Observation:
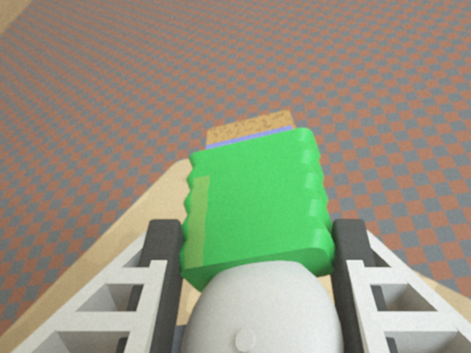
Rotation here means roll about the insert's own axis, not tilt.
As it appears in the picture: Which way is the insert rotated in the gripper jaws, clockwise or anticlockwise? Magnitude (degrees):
18° anticlockwise
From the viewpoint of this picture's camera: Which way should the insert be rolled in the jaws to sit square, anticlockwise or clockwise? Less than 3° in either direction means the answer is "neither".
clockwise
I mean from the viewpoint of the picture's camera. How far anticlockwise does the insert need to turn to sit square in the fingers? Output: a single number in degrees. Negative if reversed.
-18
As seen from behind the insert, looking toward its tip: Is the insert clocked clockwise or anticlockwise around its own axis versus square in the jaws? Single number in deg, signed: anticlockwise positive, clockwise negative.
18
